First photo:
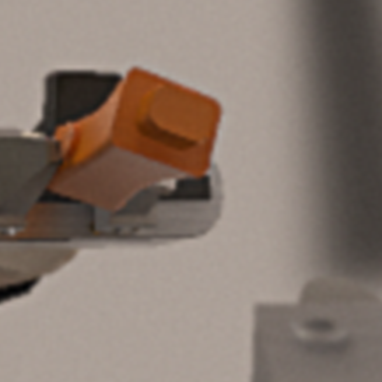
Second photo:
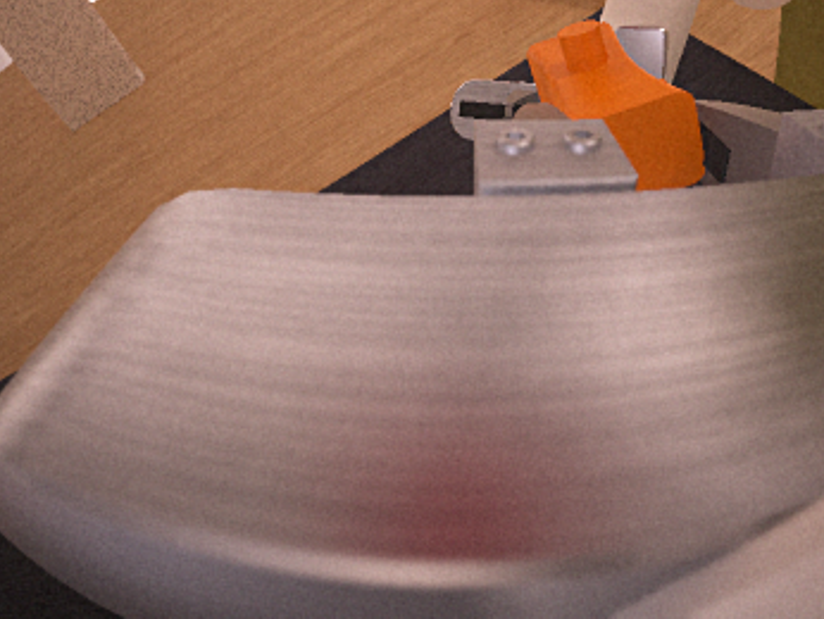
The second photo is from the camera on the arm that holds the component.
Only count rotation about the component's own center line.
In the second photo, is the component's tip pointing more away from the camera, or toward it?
away
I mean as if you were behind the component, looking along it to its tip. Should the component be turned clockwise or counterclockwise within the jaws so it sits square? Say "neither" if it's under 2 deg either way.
clockwise
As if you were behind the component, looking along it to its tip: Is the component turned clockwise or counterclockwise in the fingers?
counterclockwise
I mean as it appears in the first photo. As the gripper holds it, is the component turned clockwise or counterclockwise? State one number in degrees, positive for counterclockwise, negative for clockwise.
-19
